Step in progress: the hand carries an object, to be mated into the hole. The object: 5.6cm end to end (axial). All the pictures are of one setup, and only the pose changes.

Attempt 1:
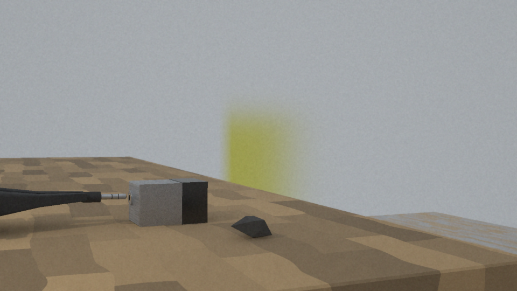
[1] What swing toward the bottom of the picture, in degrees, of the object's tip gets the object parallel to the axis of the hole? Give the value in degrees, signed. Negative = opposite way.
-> -2
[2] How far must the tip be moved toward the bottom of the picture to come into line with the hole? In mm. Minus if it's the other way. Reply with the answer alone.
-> 2
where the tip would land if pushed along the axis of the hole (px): (129, 196)
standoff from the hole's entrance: 4 mm

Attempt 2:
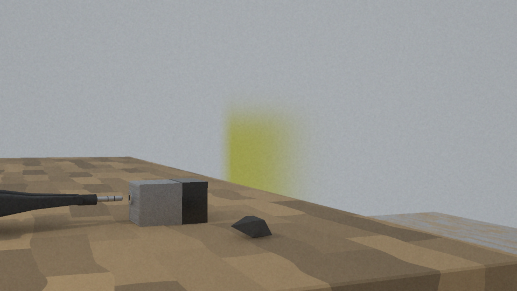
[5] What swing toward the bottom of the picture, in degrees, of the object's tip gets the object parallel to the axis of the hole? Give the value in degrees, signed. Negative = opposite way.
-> 0
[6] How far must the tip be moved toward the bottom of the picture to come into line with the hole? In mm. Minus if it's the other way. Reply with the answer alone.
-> 0
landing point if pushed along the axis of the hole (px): (129, 197)
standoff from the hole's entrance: 9 mm

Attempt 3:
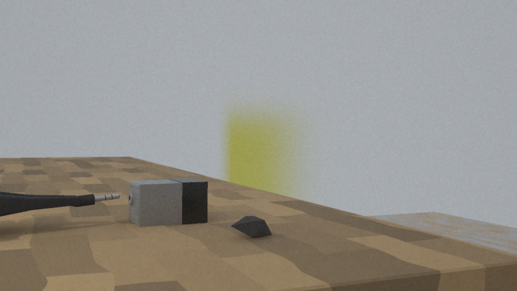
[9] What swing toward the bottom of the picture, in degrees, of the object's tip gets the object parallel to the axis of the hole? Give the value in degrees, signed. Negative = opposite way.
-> 5
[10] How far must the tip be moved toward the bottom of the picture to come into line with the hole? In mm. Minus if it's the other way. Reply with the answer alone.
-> 3
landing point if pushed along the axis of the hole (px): (130, 195)
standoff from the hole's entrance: 12 mm

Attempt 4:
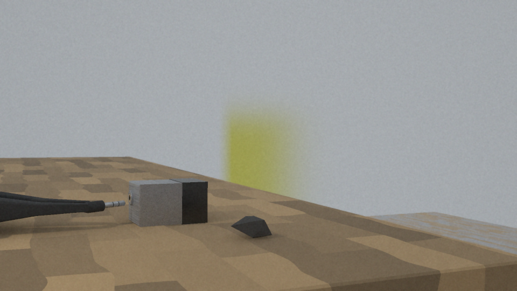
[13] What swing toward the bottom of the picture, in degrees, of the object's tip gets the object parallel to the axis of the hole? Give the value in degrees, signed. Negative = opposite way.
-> 3
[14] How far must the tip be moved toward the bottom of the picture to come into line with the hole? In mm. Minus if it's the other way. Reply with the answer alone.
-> -6
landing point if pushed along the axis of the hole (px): (129, 202)
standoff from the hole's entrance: 7 mm

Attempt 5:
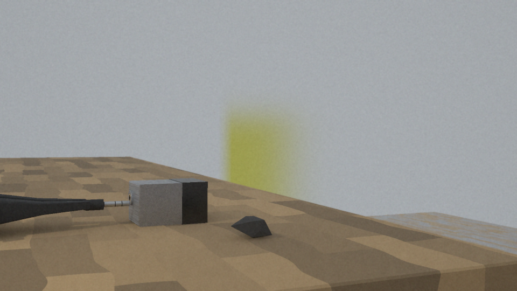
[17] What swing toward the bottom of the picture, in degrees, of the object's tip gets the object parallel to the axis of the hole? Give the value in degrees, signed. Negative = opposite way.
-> 0
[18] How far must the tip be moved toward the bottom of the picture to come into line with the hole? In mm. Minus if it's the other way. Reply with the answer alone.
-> -6
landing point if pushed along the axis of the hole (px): (131, 203)
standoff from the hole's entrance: 2 mm

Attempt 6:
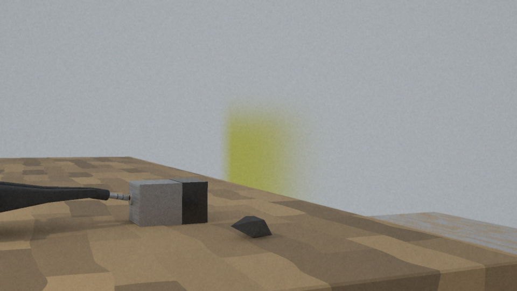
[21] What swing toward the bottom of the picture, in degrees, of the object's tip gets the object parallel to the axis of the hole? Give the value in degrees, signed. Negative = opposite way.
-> -9
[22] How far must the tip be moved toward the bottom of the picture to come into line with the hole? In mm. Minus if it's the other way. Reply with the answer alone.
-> 0
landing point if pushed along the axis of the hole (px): (129, 198)
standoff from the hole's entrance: 1 mm

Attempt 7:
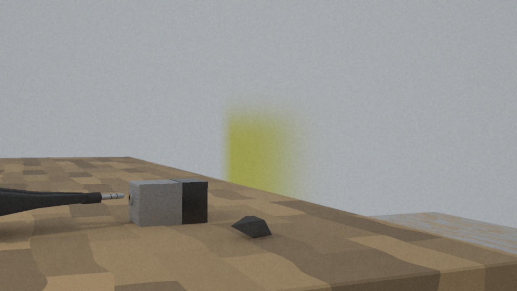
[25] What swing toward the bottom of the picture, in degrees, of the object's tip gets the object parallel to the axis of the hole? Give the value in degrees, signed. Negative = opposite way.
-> 2
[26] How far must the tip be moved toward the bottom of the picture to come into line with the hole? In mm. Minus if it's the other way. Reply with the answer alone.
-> 3
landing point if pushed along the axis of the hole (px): (130, 195)
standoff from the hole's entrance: 8 mm
